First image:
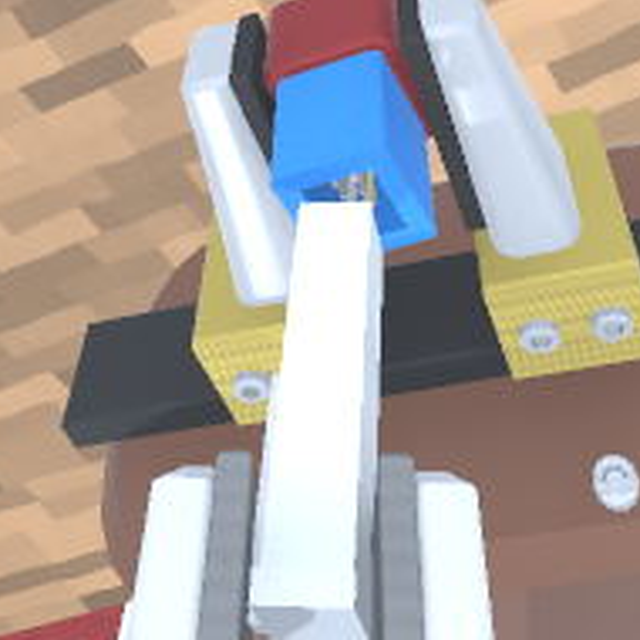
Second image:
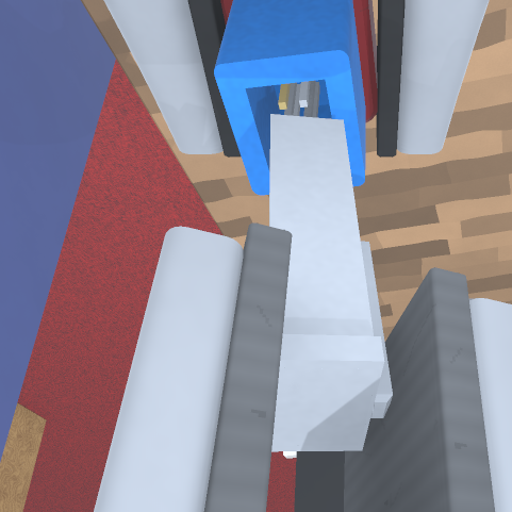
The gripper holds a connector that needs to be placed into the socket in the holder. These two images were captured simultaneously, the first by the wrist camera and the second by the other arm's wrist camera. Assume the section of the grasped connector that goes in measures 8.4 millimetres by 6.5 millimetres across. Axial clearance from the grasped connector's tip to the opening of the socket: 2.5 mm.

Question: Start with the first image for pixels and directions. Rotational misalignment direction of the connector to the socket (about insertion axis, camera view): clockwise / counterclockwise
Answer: clockwise

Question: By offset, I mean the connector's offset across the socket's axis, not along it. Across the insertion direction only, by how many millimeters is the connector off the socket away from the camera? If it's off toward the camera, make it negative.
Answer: -1 mm

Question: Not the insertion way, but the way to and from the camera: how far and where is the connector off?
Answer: 1 mm too close to the camera

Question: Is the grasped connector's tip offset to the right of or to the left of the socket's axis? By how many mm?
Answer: left, 1 mm

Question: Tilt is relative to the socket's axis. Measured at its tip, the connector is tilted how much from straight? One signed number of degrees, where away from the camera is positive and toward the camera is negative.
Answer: -5.5°

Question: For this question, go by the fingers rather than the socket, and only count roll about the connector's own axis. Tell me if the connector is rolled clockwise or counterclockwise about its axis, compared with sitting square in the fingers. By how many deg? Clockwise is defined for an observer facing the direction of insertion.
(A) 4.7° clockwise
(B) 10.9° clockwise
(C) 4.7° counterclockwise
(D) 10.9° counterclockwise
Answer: D

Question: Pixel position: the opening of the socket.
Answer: (354, 209)

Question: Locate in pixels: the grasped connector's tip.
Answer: (342, 226)

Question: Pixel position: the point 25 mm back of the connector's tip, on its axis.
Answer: (320, 551)

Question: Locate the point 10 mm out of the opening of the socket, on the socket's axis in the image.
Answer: (357, 308)

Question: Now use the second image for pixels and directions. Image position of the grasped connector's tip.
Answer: (304, 158)

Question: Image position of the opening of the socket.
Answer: (295, 130)

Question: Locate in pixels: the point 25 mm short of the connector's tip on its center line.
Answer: (315, 357)

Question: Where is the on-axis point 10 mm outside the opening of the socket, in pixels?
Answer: (287, 199)

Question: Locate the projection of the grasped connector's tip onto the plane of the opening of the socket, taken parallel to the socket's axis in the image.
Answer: (306, 142)

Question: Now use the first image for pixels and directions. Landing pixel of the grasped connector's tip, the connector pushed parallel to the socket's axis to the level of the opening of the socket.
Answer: (342, 203)
